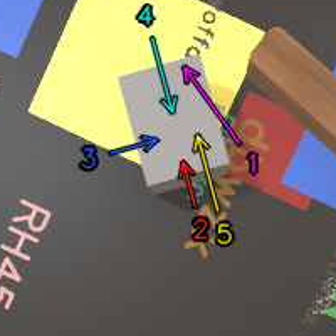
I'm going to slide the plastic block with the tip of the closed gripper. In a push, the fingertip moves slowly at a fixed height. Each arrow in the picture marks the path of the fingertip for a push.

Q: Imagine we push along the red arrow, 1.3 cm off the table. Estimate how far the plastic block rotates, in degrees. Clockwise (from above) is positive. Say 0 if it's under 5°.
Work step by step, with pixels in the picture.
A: The push goes from (195, 206) to (183, 162).
In the picture, it goes mostly up.
The center of mass is at (175, 129).
The push's line passes through the center of mass.
Pushing up, through the center of mass, slides it with almost no turn.
Answer: 0
